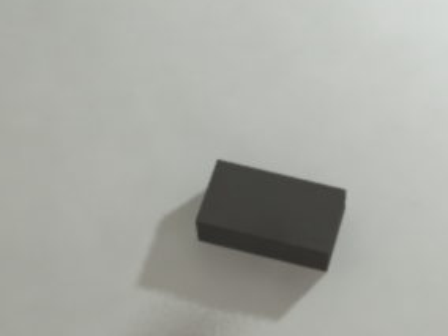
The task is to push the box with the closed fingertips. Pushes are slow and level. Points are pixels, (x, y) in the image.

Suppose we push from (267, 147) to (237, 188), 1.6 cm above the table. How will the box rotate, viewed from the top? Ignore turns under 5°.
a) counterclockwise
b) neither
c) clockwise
a

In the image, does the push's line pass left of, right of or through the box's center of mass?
Left of it

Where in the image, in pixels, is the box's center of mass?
(271, 215)

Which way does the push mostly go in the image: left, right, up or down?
down
